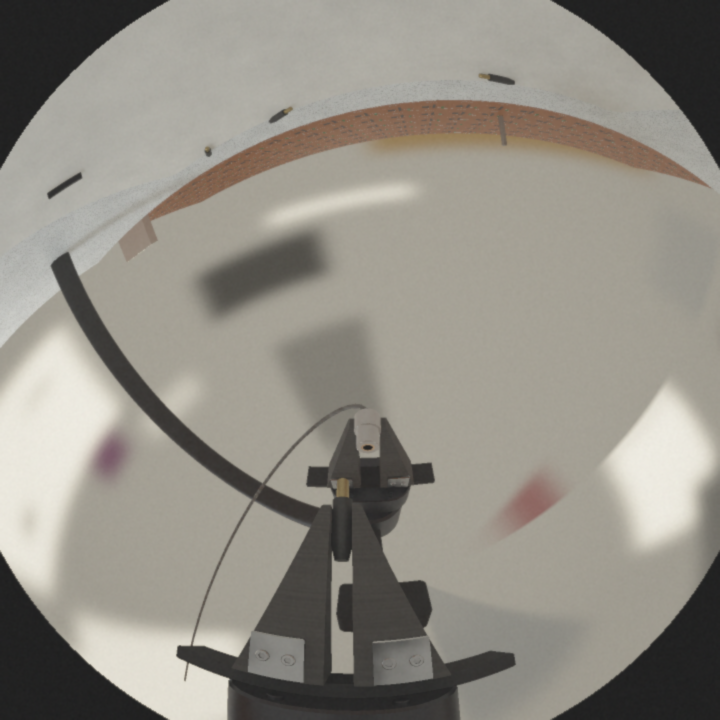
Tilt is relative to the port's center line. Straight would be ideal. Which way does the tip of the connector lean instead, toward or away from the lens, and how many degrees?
Away from the lens, 4°
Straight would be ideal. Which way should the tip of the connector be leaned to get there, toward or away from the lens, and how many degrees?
Toward the lens, 4°
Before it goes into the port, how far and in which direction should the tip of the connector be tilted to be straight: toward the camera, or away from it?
4° toward the camera
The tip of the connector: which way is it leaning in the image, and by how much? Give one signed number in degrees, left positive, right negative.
2°
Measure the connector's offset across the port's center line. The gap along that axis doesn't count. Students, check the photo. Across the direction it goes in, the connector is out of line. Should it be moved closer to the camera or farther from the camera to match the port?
Farther
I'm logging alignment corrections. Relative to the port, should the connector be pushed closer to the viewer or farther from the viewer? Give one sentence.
It should be pushed farther from the viewer.
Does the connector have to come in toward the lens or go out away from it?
out
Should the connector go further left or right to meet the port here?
right
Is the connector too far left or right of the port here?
left
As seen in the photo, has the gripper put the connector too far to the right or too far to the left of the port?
It has put it too far to the left.
